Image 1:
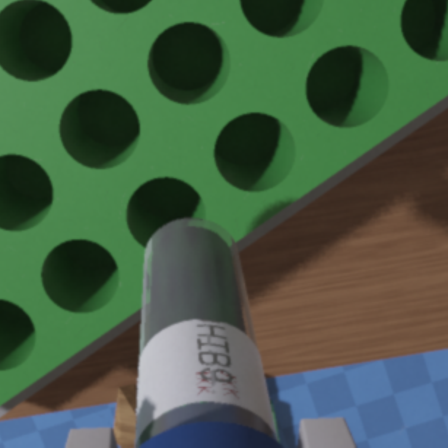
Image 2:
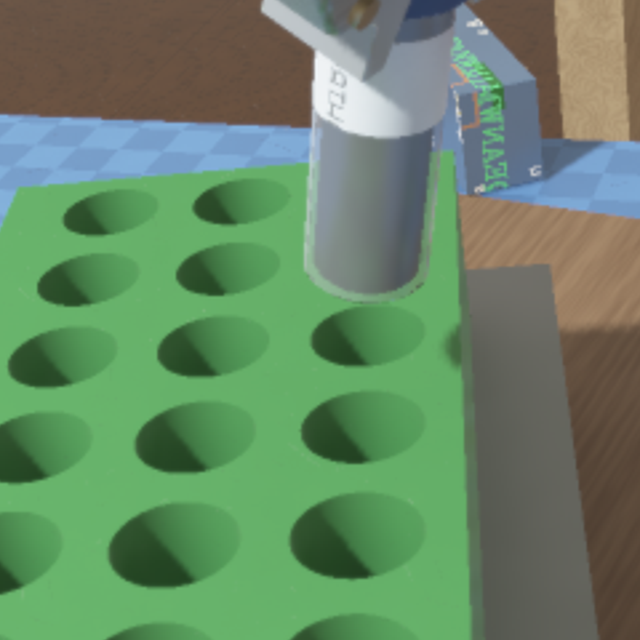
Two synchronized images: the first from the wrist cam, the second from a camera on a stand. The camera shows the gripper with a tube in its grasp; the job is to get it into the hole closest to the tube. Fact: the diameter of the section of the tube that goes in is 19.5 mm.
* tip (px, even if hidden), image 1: (191, 256)
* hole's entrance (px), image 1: (165, 215)
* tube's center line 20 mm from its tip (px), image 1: (196, 323)
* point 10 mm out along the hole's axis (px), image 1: (165, 229)
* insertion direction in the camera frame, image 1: [0.02, -0.14, 0.99]
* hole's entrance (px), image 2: (362, 426)
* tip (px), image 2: (365, 269)
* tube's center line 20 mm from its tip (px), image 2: (374, 162)
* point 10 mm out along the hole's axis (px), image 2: (355, 373)
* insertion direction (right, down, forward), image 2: [0.15, 0.89, 0.43]
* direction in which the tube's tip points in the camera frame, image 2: [-0.02, 0.84, 0.54]
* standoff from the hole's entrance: 26.0 mm
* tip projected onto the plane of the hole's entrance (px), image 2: (383, 407)
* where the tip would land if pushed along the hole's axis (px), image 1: (188, 214)

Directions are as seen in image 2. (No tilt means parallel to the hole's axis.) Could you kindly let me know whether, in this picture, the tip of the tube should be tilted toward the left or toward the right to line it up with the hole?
The tip should be tilted toward the right.

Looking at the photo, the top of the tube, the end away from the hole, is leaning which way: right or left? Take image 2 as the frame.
right

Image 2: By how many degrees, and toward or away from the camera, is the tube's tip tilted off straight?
7 degrees, away from the camera.

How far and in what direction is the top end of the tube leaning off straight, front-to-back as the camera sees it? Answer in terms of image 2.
7° toward the camera

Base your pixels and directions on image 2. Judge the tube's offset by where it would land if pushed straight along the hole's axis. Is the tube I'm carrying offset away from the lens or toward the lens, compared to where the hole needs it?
It's offset away from the lens.

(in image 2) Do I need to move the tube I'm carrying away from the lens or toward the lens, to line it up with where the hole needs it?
I need to move it toward the lens.

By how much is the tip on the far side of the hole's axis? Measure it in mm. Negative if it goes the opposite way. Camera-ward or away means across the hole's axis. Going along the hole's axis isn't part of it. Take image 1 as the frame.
-0.4
